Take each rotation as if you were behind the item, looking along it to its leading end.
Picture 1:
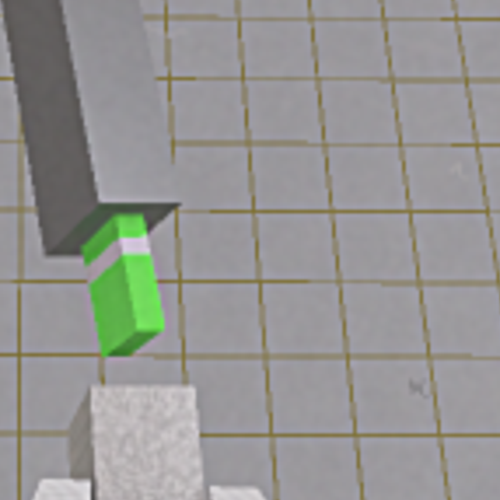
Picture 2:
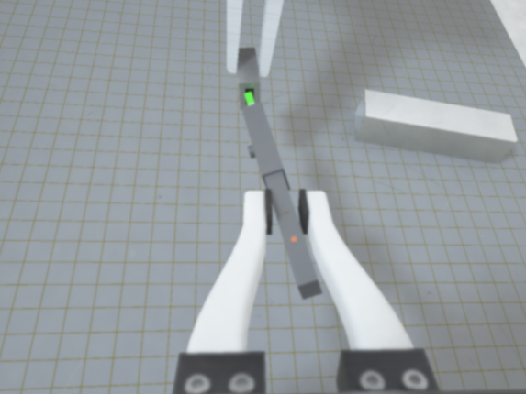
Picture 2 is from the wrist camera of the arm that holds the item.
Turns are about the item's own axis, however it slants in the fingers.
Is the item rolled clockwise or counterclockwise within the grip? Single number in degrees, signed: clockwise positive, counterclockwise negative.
-15
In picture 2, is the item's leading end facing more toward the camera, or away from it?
away
